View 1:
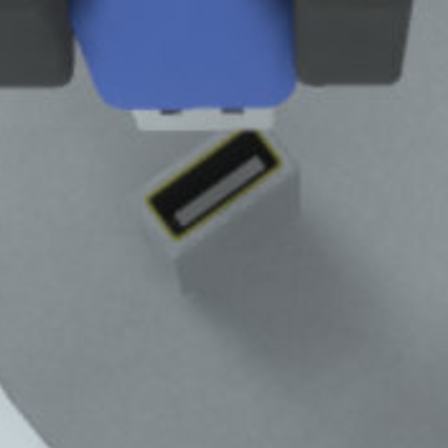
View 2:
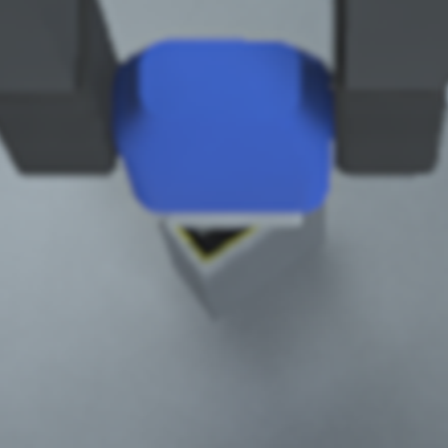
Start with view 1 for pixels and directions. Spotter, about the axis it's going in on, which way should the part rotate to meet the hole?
Counterclockwise
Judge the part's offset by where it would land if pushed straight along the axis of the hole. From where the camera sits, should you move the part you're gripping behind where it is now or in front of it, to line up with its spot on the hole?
In front
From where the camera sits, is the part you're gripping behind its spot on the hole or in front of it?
Behind
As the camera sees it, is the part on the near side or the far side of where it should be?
the far side
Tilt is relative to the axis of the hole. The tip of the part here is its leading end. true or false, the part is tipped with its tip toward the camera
true
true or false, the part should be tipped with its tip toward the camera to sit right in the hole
false
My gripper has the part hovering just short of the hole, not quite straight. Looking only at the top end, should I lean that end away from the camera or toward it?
Toward the camera.
